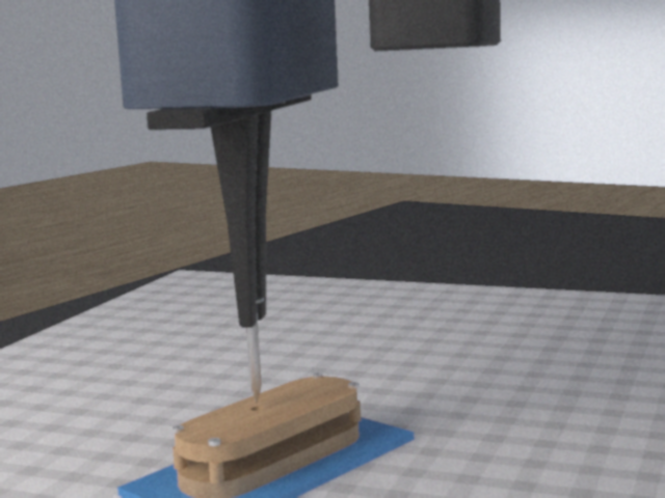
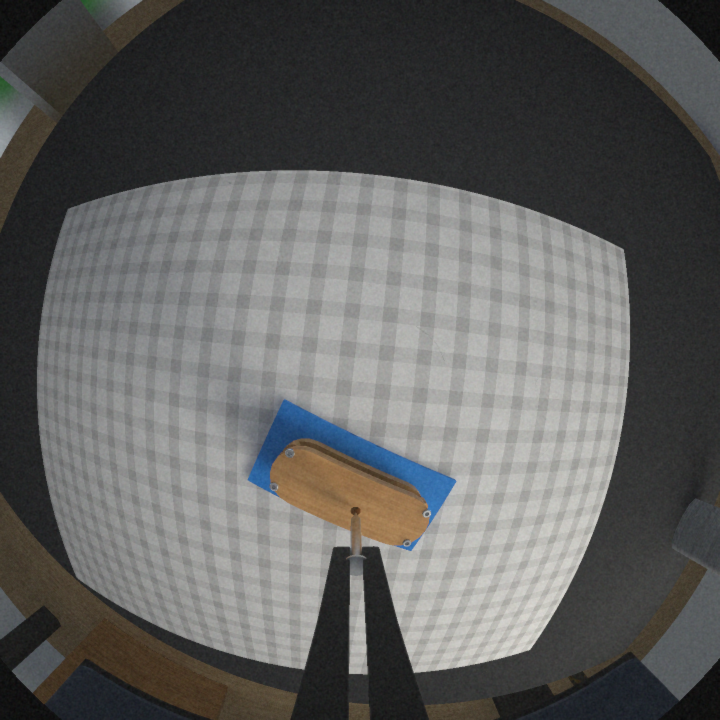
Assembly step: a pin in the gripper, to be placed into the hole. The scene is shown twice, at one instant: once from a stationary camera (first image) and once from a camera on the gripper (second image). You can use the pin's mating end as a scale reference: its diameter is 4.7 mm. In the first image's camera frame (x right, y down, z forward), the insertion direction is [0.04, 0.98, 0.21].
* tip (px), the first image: [256, 402]
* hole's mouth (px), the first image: [256, 408]
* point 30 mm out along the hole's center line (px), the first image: [252, 335]
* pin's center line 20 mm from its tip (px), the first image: [253, 354]
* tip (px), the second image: [355, 513]
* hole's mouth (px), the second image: [355, 511]
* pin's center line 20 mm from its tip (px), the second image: [355, 534]
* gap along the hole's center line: 2.5 mm
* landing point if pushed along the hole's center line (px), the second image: [355, 510]
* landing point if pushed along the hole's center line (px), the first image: [257, 408]
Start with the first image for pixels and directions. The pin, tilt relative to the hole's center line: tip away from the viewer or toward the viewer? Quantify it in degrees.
0.0°
